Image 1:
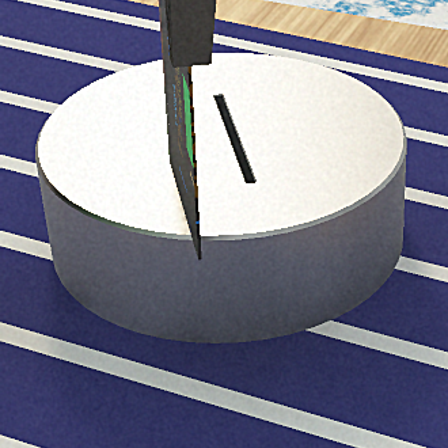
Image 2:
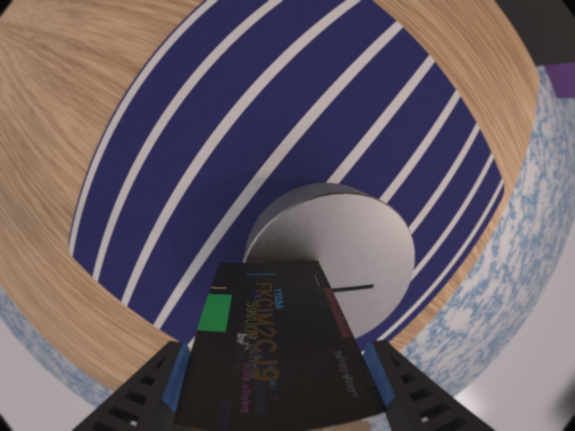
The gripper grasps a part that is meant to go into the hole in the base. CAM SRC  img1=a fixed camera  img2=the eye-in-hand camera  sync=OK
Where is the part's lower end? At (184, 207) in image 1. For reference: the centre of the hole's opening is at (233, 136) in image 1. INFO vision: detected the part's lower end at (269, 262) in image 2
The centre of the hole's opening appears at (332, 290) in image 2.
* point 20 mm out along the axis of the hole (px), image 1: (230, 78)
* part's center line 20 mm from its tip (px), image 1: (180, 145)
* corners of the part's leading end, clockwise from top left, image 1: (169, 163), (172, 163), (200, 257), (197, 257)
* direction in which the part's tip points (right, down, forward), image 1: [-0.06, 0.81, 0.58]
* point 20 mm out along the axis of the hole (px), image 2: (342, 311)
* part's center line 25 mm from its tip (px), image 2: (270, 290)
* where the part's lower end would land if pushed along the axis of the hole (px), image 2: (269, 262)
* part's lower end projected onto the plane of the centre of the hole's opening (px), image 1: (184, 209)
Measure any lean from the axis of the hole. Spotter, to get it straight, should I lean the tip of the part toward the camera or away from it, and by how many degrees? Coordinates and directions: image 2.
Away from the camera, 2°
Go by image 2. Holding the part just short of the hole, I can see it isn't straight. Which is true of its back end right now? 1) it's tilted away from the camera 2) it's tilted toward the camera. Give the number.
1
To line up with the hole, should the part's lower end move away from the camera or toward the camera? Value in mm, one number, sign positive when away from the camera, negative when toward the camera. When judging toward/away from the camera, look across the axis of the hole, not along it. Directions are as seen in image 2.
30.4
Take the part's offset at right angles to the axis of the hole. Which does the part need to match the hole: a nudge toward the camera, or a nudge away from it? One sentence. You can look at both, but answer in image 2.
It needs a nudge away from the camera.
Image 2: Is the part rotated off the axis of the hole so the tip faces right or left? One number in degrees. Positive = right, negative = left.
-1
